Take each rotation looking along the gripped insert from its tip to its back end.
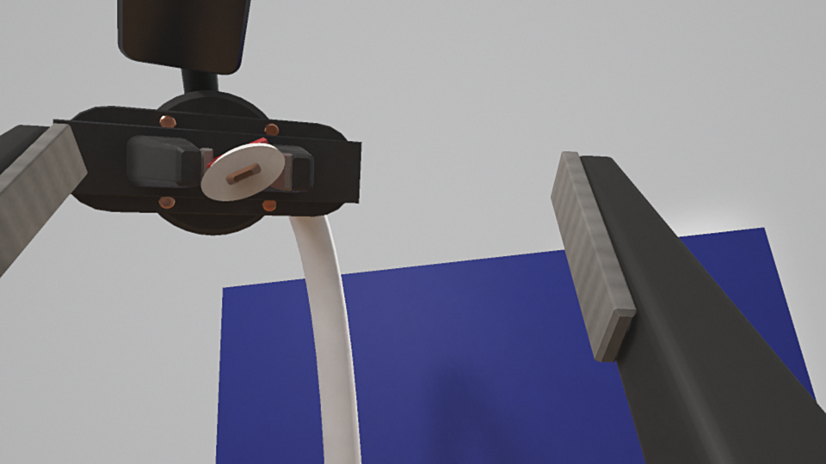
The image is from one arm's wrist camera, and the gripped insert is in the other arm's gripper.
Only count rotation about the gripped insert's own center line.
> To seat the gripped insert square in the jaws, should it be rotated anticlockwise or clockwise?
clockwise

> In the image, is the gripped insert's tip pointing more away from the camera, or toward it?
toward
